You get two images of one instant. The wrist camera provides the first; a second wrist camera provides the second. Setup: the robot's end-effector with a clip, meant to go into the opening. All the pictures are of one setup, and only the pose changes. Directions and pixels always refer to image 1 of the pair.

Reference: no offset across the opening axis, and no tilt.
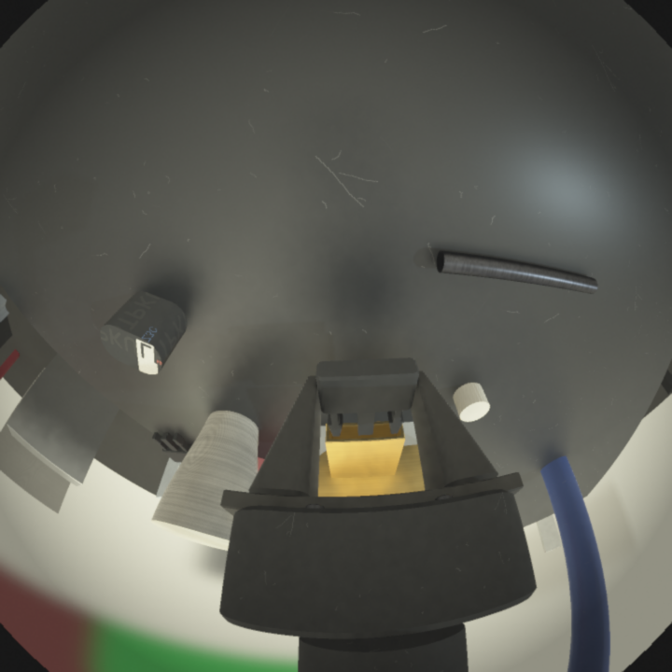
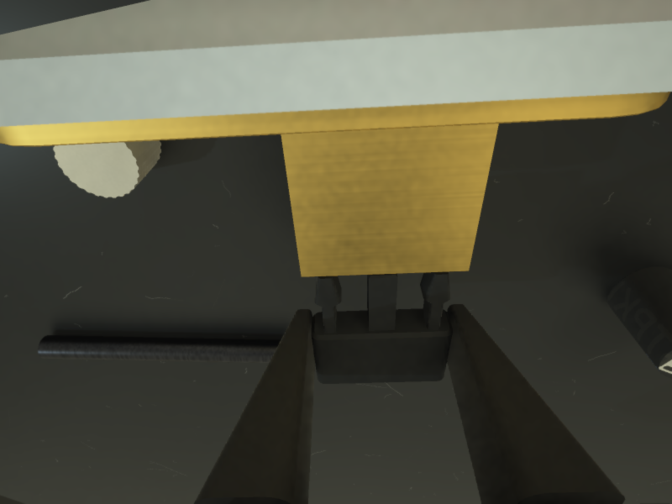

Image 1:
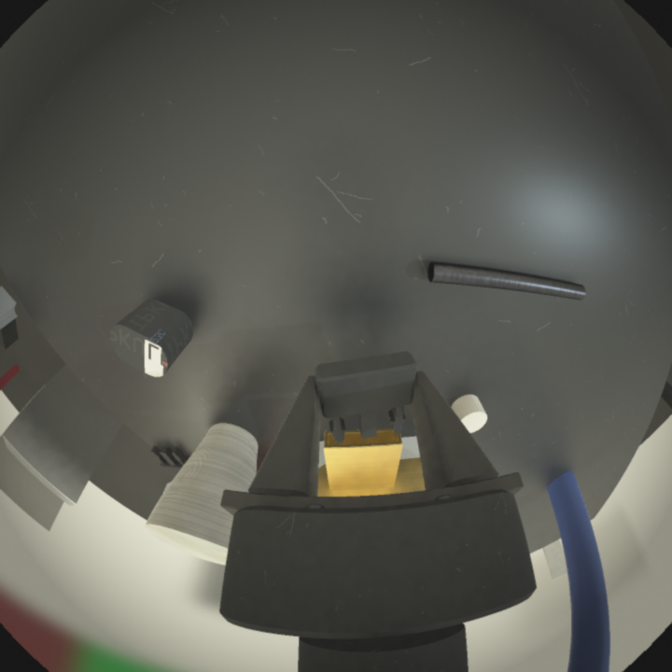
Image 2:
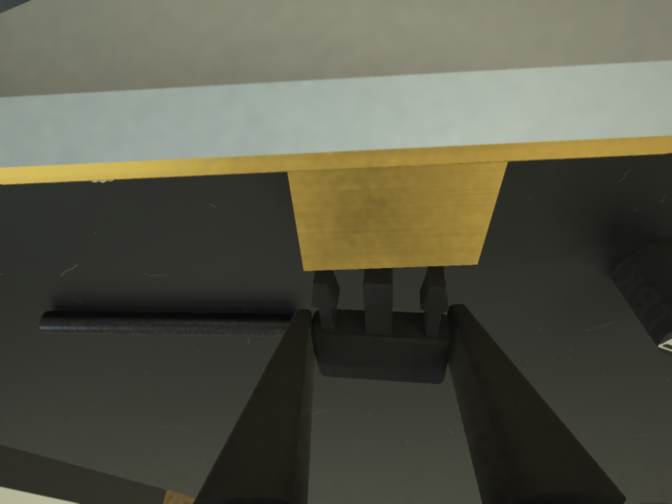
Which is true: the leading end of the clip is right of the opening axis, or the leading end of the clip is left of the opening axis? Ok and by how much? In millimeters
2 mm right
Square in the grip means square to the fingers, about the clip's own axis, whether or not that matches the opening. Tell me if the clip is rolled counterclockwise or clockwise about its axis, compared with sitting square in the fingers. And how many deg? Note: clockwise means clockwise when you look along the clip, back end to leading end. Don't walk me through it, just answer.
7° counterclockwise
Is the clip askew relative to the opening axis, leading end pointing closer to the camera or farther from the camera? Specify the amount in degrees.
2° farther
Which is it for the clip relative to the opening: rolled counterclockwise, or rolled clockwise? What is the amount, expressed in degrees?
7° counterclockwise
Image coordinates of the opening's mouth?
(362,437)
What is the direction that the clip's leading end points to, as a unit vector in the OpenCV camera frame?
[0.09, 0.84, 0.53]

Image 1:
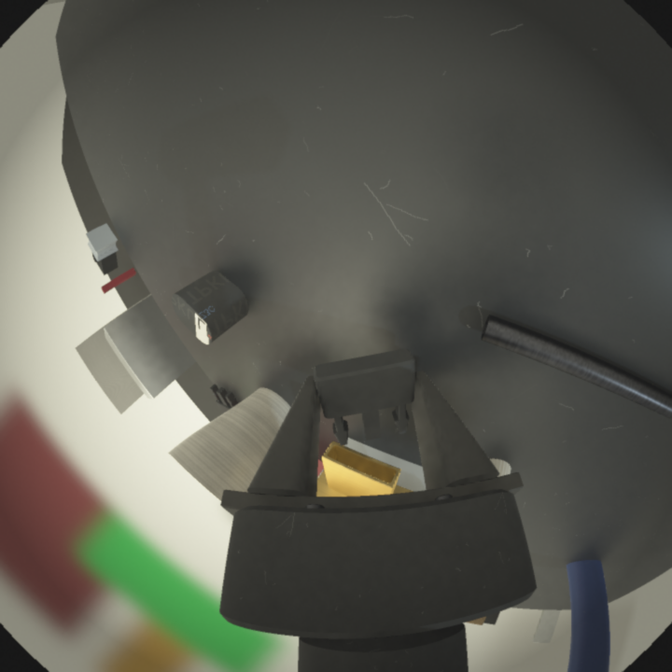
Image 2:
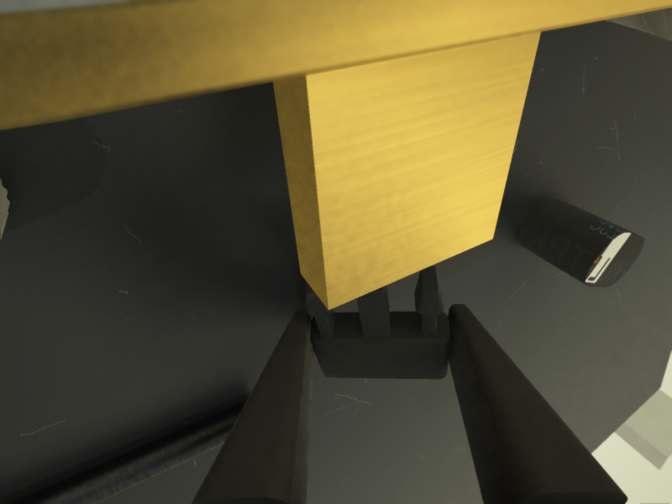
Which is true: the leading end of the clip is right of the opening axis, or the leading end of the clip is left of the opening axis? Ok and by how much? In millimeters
4 mm right
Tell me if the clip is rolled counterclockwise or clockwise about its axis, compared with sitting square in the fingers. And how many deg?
6° counterclockwise
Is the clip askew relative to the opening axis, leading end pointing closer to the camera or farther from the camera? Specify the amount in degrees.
8° closer
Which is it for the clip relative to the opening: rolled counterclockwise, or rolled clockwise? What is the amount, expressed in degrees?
35° counterclockwise
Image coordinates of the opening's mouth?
(361,463)
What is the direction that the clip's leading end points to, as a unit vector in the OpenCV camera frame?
[0.16, 0.86, 0.48]

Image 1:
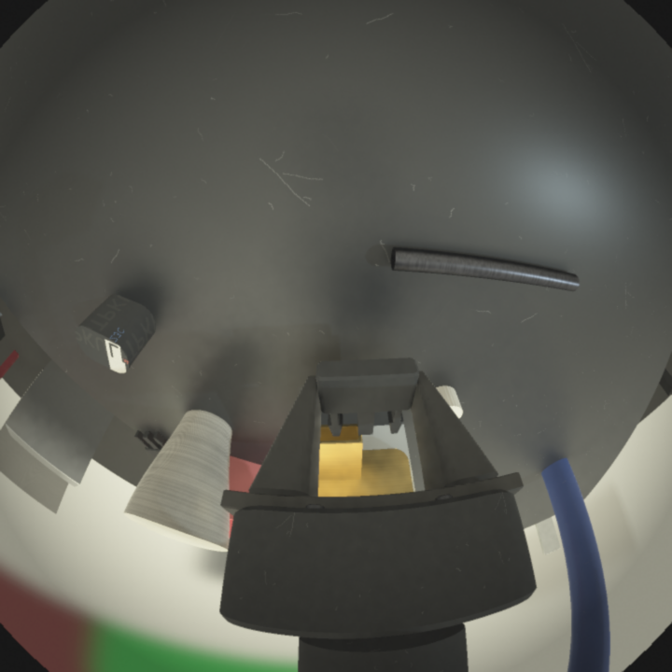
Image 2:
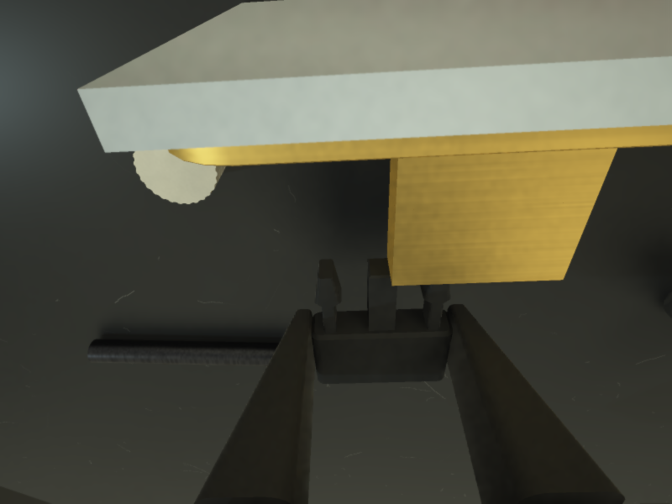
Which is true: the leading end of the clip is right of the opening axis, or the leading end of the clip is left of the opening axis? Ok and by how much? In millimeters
21 mm right
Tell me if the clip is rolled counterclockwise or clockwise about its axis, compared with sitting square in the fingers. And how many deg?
0°
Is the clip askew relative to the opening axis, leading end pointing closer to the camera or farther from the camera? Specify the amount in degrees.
0°
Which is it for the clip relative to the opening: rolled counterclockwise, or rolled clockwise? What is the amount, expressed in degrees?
0°
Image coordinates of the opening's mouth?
(321,433)
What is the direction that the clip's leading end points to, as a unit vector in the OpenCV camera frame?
[0.05, 0.79, 0.61]

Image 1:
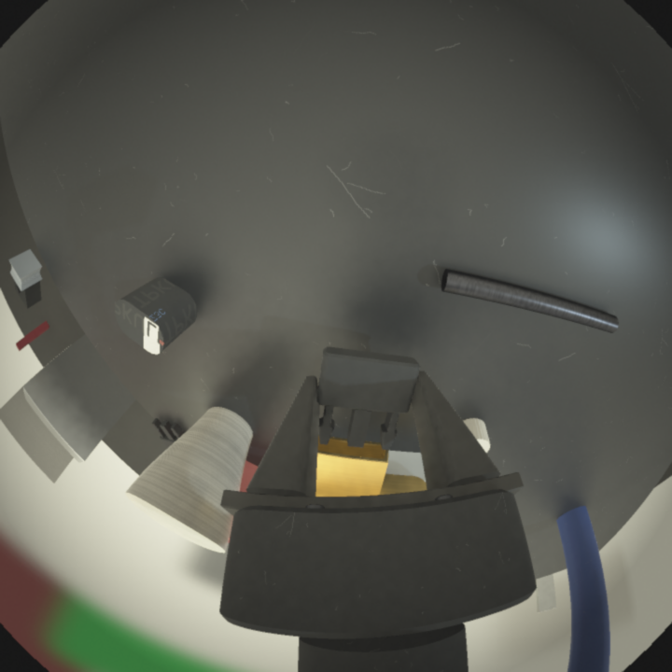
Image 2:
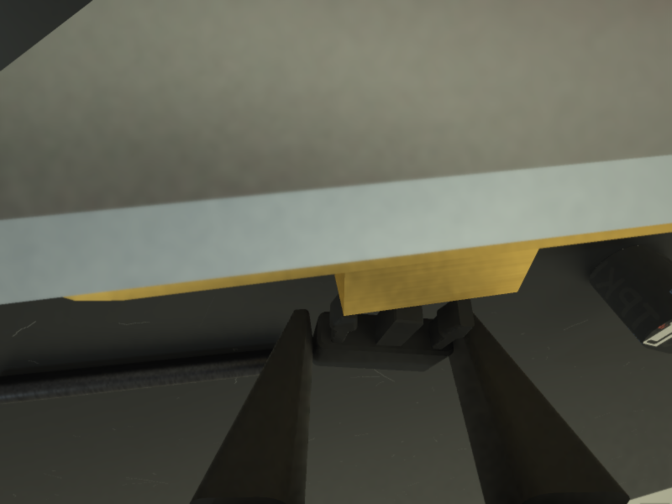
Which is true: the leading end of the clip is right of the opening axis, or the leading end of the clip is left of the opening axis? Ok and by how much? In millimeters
3 mm right
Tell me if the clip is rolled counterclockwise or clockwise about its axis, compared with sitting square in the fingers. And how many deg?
2° counterclockwise
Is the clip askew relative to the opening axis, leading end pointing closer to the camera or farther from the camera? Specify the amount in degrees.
18° closer
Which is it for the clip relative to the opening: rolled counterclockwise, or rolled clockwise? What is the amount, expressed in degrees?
10° counterclockwise
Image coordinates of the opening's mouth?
(347,447)
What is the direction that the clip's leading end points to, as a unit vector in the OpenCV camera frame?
[-0.14, 0.96, 0.24]

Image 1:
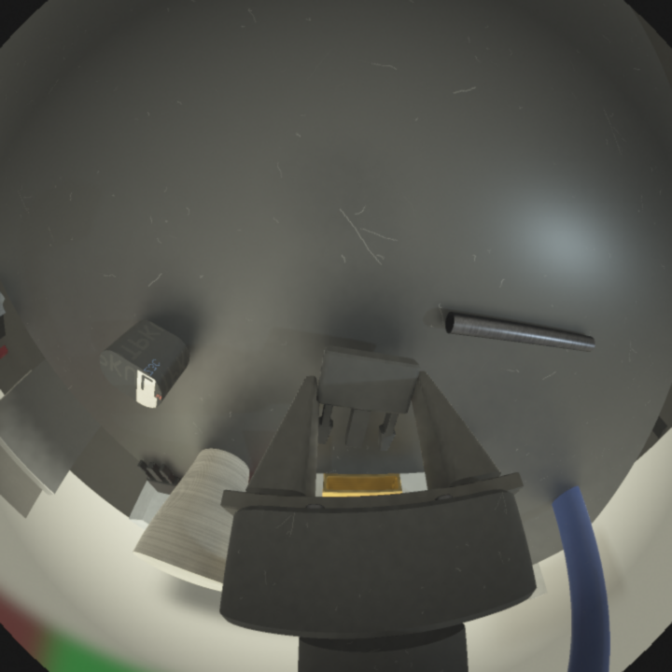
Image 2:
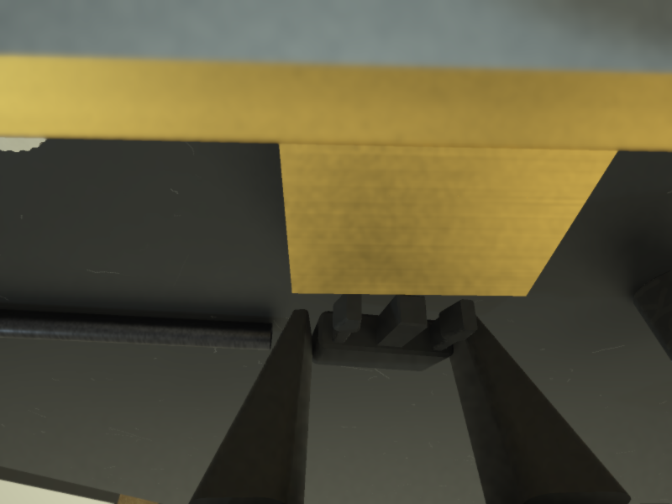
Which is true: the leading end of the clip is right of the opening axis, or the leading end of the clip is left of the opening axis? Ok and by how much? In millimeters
8 mm left
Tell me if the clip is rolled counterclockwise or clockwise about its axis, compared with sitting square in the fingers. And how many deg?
3° counterclockwise
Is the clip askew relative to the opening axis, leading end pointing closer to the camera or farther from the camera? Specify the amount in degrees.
17° closer
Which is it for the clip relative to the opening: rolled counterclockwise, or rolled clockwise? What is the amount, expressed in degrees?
1° counterclockwise
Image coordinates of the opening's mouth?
(362,483)
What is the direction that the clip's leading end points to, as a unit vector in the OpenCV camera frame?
[-0.17, 0.96, 0.22]
